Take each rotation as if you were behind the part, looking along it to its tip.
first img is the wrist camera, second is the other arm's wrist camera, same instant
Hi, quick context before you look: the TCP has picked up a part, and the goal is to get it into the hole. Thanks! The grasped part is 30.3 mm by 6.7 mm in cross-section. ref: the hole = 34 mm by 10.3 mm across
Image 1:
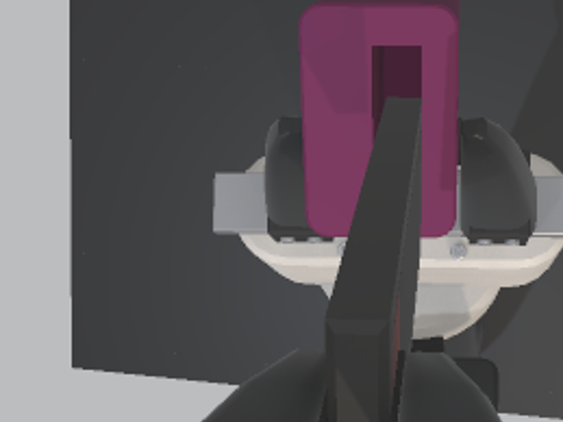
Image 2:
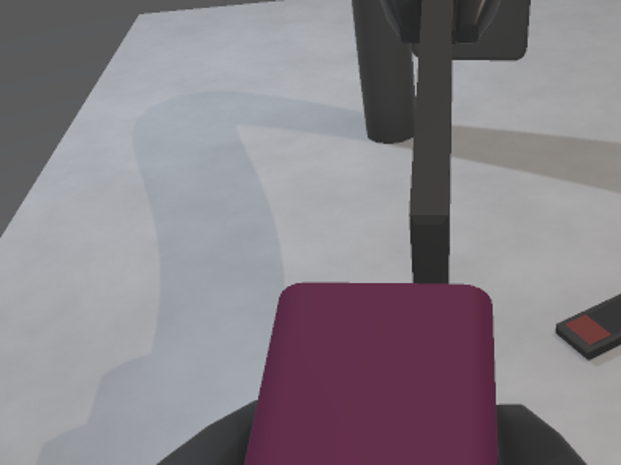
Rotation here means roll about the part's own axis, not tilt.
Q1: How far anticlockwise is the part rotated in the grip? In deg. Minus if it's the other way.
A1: 0.0
